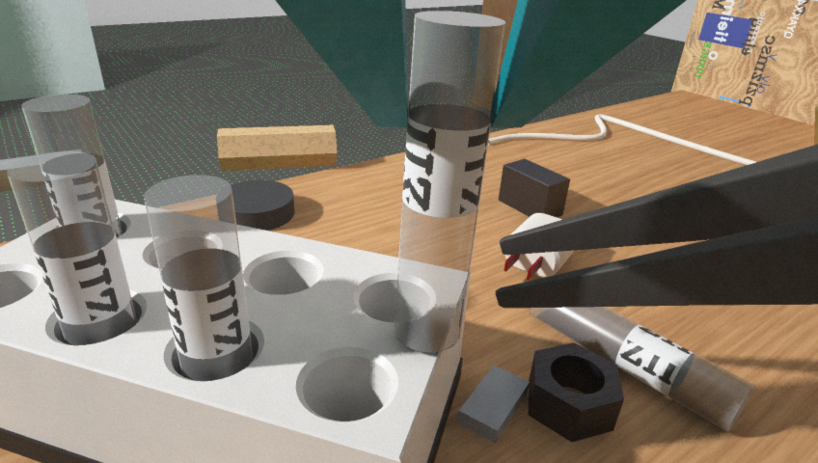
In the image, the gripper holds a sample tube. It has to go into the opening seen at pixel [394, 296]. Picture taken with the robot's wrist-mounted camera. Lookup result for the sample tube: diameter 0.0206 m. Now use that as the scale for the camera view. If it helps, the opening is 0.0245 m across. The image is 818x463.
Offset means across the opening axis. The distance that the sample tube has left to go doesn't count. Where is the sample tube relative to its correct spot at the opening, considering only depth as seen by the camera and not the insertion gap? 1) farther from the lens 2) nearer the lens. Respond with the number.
2
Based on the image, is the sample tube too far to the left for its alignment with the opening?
No
